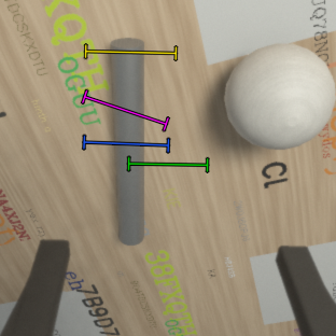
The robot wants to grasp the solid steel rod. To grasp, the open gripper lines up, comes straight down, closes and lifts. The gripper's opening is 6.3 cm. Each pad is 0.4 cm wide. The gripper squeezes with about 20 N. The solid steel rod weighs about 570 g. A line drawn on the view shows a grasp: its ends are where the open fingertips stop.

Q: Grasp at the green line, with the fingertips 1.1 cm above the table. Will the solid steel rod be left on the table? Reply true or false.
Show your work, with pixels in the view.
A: Open fingertips: (128, 163) and (207, 165)
Way in: a finger hits the solid steel rod at (127, 168).
Answer: true
